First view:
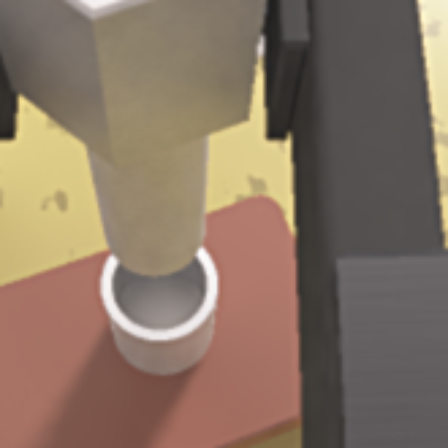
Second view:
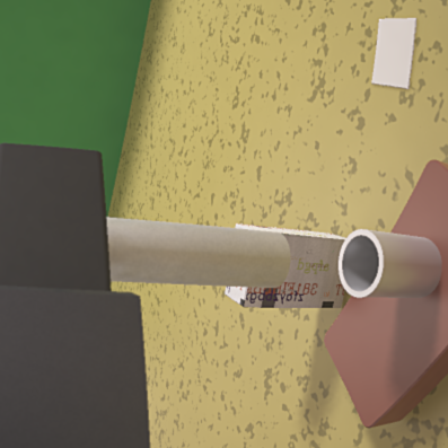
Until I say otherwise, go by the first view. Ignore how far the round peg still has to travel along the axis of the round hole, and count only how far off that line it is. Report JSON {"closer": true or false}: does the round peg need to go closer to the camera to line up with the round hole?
{"closer": false}
